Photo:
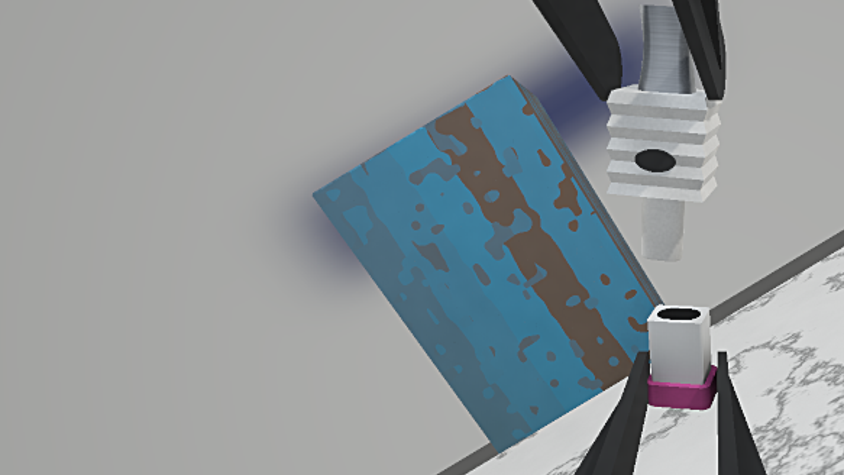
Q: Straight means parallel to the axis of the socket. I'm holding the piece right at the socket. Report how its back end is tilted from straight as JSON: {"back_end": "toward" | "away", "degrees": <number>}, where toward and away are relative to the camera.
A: {"back_end": "away", "degrees": 2}

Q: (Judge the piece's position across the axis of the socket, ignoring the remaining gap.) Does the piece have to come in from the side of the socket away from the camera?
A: No

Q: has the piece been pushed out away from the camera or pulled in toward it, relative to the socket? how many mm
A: pulled in toward the camera, 5 mm

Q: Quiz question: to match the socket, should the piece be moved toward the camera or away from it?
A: Away from it

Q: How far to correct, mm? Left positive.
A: -3 mm

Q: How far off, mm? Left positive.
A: 3 mm

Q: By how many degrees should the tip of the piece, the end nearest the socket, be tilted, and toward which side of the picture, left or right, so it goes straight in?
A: 5° to the right

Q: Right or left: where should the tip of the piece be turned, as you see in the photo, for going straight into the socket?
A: right
